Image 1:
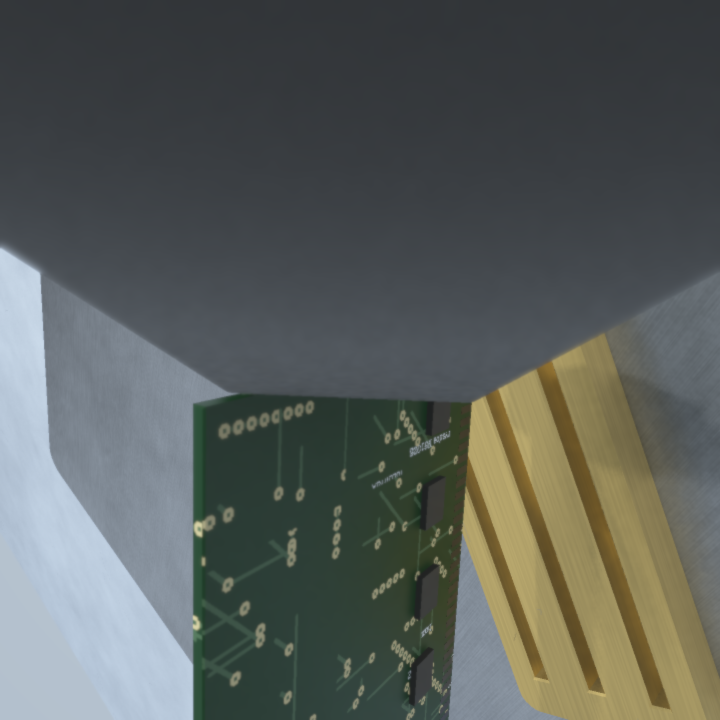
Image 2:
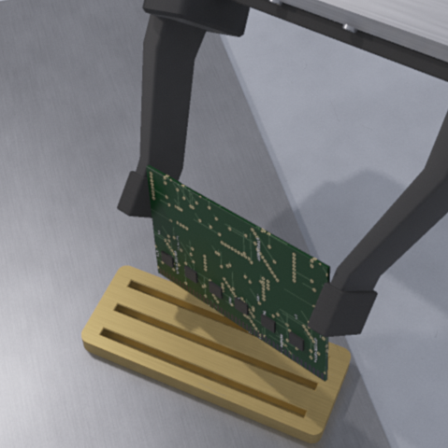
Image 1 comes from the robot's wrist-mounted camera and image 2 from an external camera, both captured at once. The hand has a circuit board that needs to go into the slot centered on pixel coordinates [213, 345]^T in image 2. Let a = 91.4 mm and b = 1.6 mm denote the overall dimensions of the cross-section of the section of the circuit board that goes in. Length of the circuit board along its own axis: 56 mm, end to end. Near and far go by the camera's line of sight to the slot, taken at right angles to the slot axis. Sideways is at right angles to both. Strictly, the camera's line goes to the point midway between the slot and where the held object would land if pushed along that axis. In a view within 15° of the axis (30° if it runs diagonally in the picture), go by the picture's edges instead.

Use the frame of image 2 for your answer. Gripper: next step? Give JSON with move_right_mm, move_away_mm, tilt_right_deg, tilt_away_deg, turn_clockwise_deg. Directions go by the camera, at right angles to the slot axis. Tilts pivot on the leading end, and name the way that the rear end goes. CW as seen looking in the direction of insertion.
{"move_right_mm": -9.8, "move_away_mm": 4.6, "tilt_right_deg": 3, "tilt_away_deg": -16, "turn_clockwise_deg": -20}
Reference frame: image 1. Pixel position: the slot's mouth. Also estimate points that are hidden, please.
(521,480)
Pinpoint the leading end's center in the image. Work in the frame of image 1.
(452,611)
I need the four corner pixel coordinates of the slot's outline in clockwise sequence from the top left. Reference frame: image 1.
(435,259), (449,254), (603,692), (587,689)
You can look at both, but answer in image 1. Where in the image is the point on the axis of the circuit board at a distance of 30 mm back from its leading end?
(351,710)
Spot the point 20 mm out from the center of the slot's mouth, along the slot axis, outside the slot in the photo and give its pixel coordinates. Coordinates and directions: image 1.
(461,529)
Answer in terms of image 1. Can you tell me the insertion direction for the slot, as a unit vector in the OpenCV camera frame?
[0.69, -0.31, 0.65]
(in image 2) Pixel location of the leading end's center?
(236,322)
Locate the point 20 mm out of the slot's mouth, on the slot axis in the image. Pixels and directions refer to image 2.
(212,322)
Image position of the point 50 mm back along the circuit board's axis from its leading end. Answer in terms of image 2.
(231,225)
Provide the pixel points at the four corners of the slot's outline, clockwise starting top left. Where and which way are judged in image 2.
(118,304), (317,382), (314,389), (115,310)
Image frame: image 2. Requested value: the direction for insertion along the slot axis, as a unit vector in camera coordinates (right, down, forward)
[0.02, 0.62, 0.79]
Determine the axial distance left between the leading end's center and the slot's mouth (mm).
28 mm
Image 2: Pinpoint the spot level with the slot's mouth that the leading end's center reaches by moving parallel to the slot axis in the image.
(236,355)
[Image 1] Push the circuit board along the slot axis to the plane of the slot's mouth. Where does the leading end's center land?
(537,530)
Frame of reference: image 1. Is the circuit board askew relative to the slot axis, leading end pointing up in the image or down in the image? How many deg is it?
0°
